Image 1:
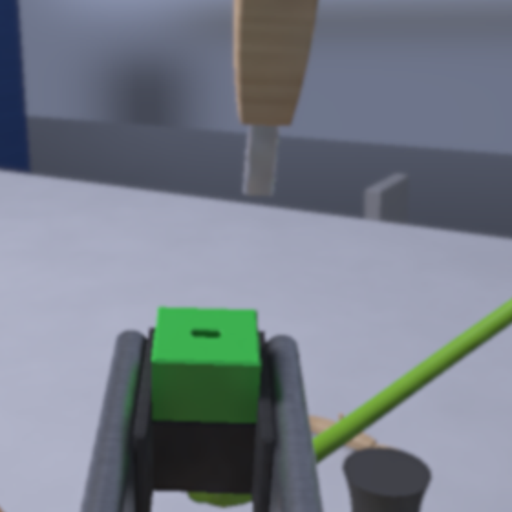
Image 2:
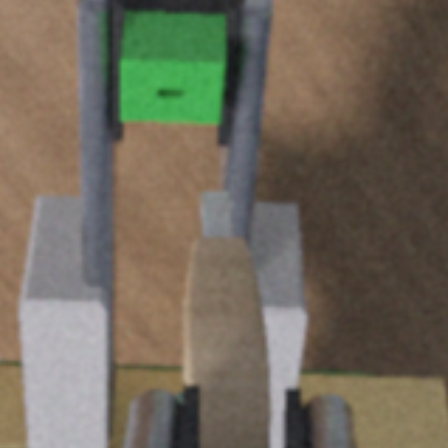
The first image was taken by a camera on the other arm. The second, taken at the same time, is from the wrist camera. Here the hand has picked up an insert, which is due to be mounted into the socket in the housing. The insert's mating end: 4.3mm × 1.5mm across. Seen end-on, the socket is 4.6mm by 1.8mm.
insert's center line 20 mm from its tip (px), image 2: (222, 297)
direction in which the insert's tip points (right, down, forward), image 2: [-0.03, -0.64, 0.77]
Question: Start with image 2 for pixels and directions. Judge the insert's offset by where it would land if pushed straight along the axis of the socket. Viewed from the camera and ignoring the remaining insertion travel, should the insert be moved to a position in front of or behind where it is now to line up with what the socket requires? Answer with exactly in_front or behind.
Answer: behind
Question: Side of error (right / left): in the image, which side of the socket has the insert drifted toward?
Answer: Right
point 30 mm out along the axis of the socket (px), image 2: (167, 240)
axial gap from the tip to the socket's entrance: 23.3 mm
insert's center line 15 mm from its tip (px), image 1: (267, 90)
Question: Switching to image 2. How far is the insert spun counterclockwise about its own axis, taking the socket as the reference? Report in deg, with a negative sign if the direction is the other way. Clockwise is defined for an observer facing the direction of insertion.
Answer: 2.9
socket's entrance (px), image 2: (172, 94)
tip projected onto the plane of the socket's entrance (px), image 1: (250, 324)
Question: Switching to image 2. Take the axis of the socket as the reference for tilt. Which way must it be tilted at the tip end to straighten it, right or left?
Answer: right
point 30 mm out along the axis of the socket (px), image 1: (211, 157)
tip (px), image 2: (216, 195)
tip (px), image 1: (258, 193)
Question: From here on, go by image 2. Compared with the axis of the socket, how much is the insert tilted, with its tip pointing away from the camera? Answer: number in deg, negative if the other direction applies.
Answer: 5.8
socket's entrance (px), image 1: (206, 332)
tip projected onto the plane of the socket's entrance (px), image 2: (215, 84)
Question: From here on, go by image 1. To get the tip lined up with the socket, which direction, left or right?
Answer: left
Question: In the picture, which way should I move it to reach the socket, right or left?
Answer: left
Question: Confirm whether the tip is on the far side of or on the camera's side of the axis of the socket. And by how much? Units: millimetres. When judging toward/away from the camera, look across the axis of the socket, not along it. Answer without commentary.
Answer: 2.6 mm to the far side
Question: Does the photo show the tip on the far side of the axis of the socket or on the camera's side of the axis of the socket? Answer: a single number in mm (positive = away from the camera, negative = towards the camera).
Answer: 2.6
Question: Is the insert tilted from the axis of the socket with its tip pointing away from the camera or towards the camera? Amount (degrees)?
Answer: 6.0° towards
